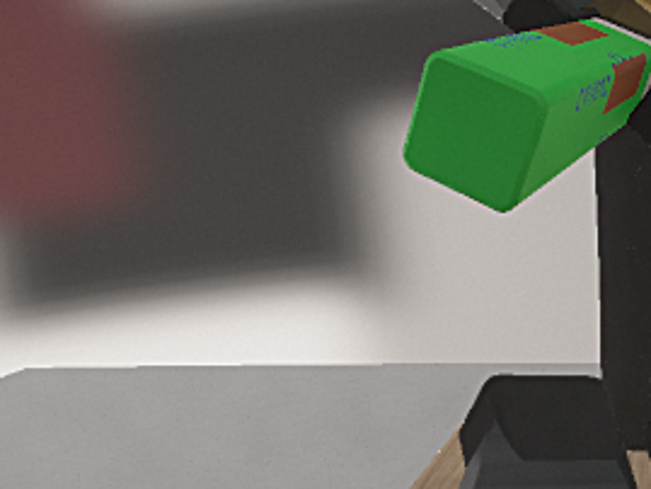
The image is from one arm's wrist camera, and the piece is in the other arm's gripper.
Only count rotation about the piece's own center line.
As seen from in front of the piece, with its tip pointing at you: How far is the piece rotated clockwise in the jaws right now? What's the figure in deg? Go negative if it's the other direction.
-17
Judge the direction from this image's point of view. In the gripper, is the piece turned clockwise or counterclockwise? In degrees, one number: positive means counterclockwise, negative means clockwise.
17
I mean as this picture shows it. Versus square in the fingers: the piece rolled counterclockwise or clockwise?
Counterclockwise
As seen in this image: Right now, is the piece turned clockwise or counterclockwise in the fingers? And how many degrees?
Counterclockwise, 17 degrees
